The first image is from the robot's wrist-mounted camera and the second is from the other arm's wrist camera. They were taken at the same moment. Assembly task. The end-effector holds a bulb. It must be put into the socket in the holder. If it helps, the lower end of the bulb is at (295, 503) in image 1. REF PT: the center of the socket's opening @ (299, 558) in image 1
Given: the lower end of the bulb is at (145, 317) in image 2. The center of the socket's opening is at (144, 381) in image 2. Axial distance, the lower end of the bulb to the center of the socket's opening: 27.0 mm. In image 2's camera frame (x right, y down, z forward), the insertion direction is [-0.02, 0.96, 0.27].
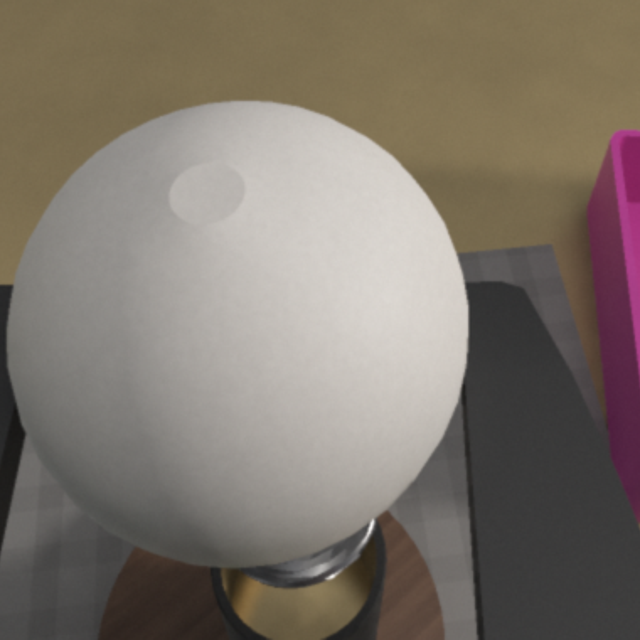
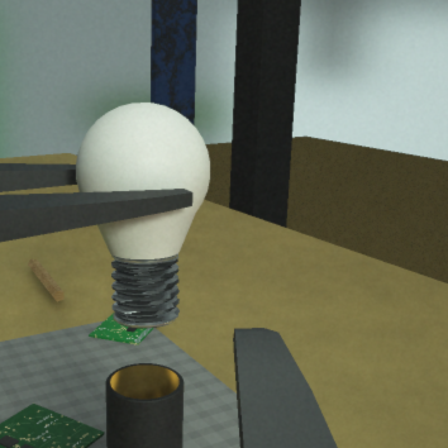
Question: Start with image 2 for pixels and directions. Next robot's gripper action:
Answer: Swing the bulb's back end 4.0° closer to the camera, pivoting on its bottom. Then guide it straight in.
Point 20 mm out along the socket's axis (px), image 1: (296, 519)
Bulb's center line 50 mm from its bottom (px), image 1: (251, 349)
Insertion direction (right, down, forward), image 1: [-0.03, 0.63, 0.77]
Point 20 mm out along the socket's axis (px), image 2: (145, 334)
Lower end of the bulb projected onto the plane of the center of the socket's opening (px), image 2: (145, 381)
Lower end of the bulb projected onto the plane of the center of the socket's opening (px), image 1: (299, 556)
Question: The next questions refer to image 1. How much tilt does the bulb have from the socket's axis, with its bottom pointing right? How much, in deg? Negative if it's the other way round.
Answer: 4.1
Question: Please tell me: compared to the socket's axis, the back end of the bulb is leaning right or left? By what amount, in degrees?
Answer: Left, 4.1°
